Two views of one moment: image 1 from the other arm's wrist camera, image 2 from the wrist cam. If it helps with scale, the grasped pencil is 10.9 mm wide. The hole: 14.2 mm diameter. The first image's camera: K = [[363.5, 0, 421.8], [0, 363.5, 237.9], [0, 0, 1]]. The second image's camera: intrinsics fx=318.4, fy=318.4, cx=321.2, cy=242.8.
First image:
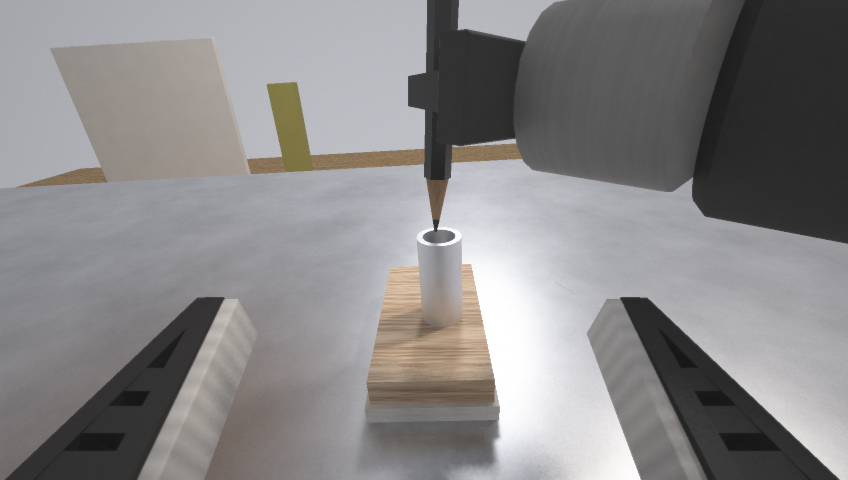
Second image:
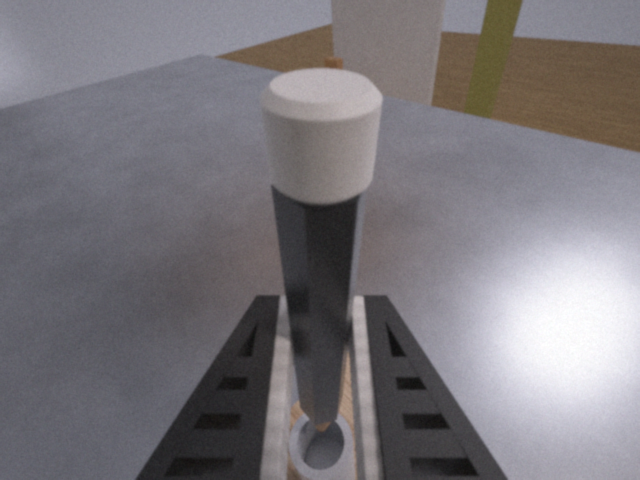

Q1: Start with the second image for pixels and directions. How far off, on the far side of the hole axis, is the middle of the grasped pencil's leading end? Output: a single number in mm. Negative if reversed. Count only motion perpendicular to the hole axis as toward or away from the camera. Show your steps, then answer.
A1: The second image: bottom at (321, 431), hole at (320, 441)
The first image: bottom at (435, 231), hole at (439, 236)
Let g be the gap along the axis, d the offset away from the second image's camera, and s the offset to the right in the second image
s ≈ 1.0 mm
In the second image it looks 2.3 mm out along the axis: 0.28 g + 0.96 d - 0.02 s = 2.3
In the first image it looks 2.1 mm out along the axis: 0.91 g + 0.18 d + 0.38 s = 2.1
Solving: g = 1.5 mm, d = 2.0 mm
Final answer: +2.0
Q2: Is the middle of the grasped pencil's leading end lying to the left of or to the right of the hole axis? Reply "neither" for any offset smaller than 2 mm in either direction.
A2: neither
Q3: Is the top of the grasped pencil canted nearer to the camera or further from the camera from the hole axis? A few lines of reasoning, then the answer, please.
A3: Bottom at (321, 431)
50 mm back along its center line: (321, 350)
If it were straight, that would be at (298, 347)
The difference has a component of 10.0 px nearer to the camera
At about 4.7 px/mm, that's 10.0 / 4.7 = 2.1 mm
Its top leans asin(2.1 / 50) = 2° that way, so its bottom points further from the camera
Final answer: nearer
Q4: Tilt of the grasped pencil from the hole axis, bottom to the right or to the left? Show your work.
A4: Bottom at (321, 431)
50 mm back along its center line: (321, 350)
If it were straight, that would be at (298, 347)
The difference has a component of 20.7 px to the right
At about 5.21 px/mm, that's 20.7 / 5.21 = 4.0 mm
Its top leans asin(4.0 / 50) = 5° that way, so its bottom points to the left
Final answer: left
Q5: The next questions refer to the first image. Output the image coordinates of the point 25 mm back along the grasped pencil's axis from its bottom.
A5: (437, 173)
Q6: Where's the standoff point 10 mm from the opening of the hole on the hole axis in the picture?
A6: (438, 214)
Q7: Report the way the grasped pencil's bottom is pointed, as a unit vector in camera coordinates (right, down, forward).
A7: [-0.02, 0.93, 0.37]
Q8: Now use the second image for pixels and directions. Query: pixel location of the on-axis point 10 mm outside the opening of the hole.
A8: (317, 430)
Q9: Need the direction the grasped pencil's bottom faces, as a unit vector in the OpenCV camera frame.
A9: [0.00, 0.72, 0.69]
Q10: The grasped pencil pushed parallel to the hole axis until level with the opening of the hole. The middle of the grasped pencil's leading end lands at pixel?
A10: (321, 433)
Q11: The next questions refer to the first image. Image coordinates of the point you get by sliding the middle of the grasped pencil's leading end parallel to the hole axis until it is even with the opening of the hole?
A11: (435, 234)
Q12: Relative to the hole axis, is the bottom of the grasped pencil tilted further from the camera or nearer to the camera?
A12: nearer
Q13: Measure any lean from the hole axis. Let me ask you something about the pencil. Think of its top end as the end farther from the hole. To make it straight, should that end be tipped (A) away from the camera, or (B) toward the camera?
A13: B
